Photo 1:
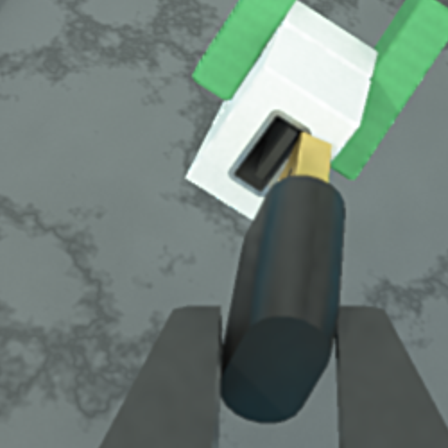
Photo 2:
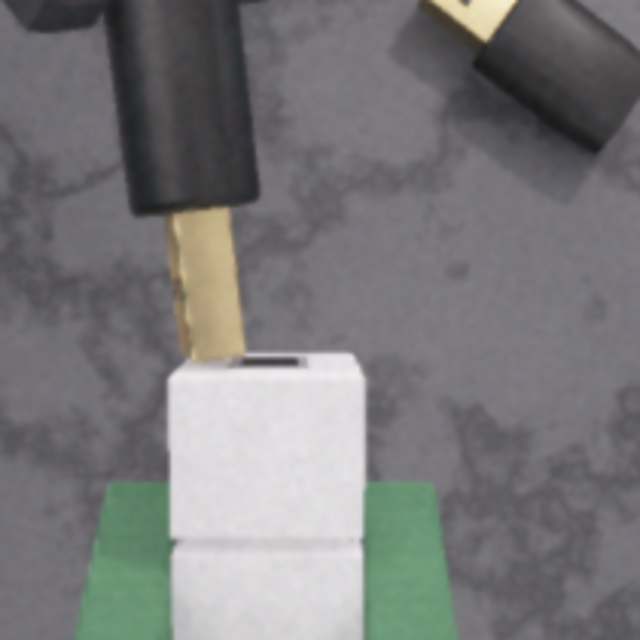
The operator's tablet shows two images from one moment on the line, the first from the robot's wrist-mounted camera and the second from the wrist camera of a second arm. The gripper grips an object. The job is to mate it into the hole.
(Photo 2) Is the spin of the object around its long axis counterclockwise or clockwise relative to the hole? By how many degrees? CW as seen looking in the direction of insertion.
Counterclockwise, 9°
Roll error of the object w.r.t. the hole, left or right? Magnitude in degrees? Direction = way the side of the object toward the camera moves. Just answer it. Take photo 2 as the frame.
Right, 9°
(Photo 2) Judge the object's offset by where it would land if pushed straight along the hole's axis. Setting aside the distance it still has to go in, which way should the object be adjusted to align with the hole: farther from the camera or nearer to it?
Farther
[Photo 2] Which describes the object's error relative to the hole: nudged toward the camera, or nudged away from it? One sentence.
It's nudged toward the camera.
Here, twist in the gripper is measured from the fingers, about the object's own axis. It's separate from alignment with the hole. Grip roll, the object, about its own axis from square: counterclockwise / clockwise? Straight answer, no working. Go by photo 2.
Clockwise
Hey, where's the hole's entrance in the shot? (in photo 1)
(269, 153)
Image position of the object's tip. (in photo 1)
(300, 169)
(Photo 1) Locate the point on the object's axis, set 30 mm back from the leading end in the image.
(279, 332)
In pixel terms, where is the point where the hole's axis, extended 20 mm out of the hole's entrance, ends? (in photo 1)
(234, 242)
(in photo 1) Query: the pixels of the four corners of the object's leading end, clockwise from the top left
(302, 130), (333, 143), (299, 207), (269, 195)
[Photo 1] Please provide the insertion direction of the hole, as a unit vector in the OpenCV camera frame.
[0.20, -0.36, 0.91]
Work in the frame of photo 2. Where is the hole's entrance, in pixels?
(269, 362)
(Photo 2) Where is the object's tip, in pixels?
(212, 355)
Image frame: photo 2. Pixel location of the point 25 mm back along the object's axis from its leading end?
(174, 46)
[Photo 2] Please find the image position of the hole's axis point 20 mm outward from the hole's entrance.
(268, 118)
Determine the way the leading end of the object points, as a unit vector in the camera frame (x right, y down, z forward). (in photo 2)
[0.11, 0.97, 0.20]
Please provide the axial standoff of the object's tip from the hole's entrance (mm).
1 mm
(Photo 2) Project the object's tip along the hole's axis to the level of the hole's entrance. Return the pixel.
(212, 363)
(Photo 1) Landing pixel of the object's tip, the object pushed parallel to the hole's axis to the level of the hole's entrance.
(301, 166)
